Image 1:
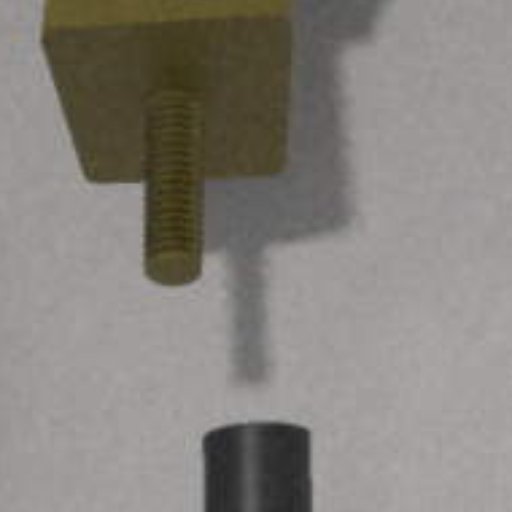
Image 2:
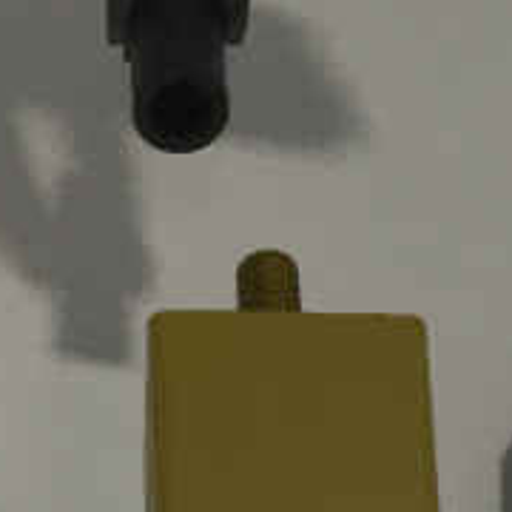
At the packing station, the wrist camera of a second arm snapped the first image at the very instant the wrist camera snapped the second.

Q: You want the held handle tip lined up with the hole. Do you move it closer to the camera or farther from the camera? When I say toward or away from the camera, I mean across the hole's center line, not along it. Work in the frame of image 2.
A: Closer

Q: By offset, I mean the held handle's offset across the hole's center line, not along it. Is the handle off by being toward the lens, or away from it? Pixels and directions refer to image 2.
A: Away from the lens, 8.8 mm.

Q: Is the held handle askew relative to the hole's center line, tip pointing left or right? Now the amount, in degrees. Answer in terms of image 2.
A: 2° right

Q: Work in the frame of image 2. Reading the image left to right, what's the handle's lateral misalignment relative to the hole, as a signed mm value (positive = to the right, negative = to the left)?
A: +9.3 mm

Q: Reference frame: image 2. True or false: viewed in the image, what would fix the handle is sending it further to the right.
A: False

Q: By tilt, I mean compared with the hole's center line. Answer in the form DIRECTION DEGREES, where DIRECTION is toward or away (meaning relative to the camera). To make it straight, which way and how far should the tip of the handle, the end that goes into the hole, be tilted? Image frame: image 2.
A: away 4
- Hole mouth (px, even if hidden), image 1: (256, 436)
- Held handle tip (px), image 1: (172, 273)
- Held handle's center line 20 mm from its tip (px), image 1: (175, 129)
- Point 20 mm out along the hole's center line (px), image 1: (252, 272)
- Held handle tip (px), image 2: (266, 271)
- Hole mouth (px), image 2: (180, 111)
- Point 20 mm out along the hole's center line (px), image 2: (185, 202)
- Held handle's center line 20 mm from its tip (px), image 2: (273, 389)
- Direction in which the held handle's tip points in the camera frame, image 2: [0.03, -0.82, 0.58]
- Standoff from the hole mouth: 24.0 mm
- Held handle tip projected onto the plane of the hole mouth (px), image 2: (254, 160)
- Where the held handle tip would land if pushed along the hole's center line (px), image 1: (176, 455)

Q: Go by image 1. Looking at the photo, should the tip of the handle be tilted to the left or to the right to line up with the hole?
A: To the right.

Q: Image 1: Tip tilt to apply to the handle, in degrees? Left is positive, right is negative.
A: -2°

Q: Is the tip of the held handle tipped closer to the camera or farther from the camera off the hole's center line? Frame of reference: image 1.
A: Closer
